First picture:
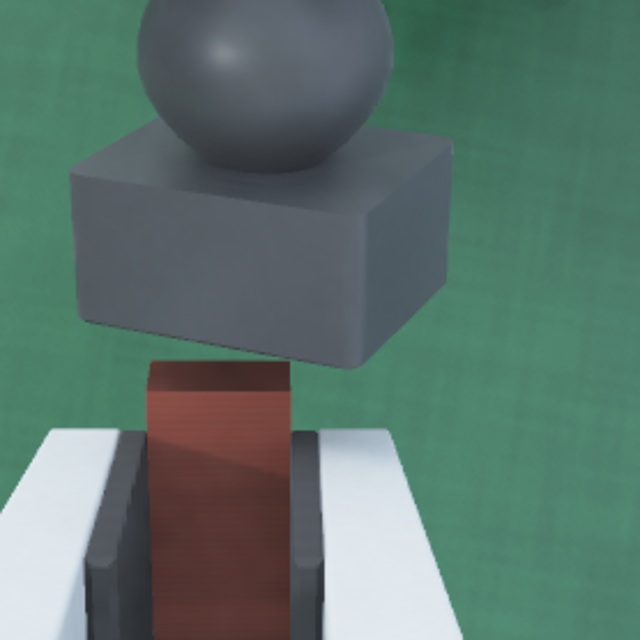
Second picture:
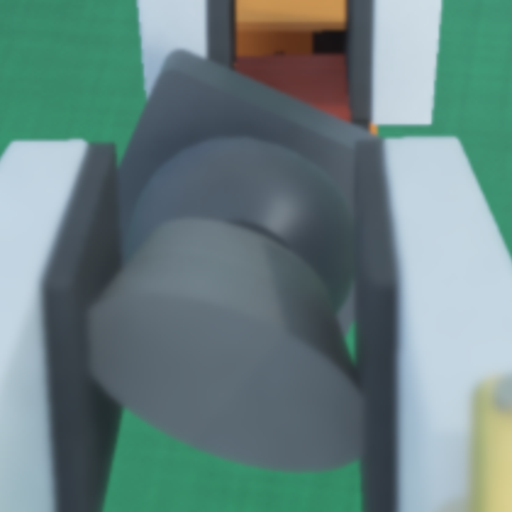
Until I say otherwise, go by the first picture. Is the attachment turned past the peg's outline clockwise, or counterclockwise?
clockwise
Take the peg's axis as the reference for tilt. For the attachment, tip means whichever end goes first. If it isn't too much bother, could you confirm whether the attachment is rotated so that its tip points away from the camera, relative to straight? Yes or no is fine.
Yes
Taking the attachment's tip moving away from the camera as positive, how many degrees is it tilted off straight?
5°
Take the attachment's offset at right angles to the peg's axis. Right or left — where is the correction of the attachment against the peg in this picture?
Left
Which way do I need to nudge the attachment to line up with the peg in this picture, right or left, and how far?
Left, 3 mm
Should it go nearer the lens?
Yes
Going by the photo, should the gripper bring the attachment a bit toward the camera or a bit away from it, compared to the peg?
A bit toward the camera, 2 mm.
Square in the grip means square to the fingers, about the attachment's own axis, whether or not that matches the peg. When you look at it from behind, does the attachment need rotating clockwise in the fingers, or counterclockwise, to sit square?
counterclockwise
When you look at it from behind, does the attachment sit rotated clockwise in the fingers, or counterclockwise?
clockwise
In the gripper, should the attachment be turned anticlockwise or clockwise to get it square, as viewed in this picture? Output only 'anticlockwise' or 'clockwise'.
anticlockwise
